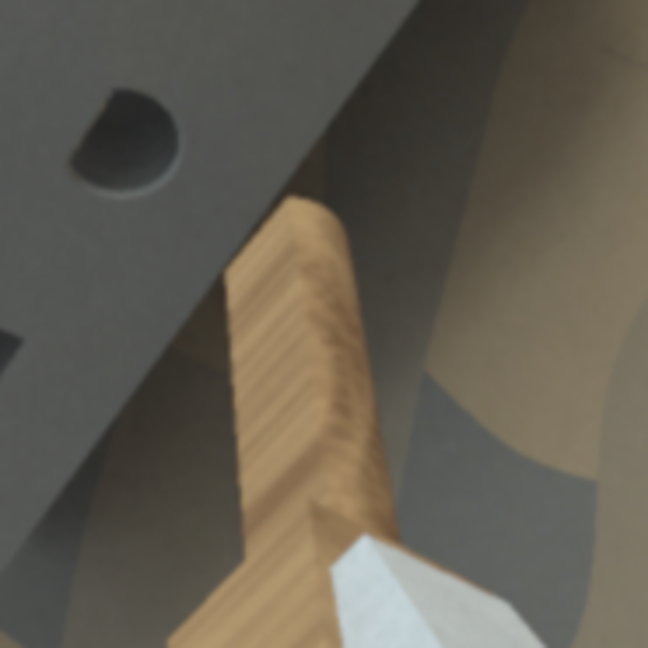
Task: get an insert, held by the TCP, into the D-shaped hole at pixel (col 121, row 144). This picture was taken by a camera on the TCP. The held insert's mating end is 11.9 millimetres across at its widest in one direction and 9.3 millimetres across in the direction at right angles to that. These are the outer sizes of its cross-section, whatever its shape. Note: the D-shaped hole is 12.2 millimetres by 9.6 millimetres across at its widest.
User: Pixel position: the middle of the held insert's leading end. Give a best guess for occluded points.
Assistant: [284, 249]
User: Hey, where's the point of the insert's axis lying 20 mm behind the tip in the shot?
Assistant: [301, 381]
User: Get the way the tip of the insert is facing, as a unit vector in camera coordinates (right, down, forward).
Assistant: [-0.03, -0.64, 0.76]
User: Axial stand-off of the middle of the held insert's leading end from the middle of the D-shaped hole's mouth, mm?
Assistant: 22 mm
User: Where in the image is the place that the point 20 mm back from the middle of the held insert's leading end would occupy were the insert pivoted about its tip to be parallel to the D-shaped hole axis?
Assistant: [307, 380]
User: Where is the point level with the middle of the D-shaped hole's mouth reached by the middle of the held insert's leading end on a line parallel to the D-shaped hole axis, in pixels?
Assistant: [264, 130]
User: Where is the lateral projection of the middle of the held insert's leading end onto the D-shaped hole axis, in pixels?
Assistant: [124, 264]
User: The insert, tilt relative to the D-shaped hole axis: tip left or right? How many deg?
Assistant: 1 degree right
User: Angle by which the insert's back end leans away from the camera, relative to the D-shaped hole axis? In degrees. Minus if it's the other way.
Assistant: 0
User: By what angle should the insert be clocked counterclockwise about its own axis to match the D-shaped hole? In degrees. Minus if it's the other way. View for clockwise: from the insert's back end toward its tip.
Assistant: 4
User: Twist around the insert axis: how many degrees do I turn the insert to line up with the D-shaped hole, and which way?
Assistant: 4°, counterclockwise
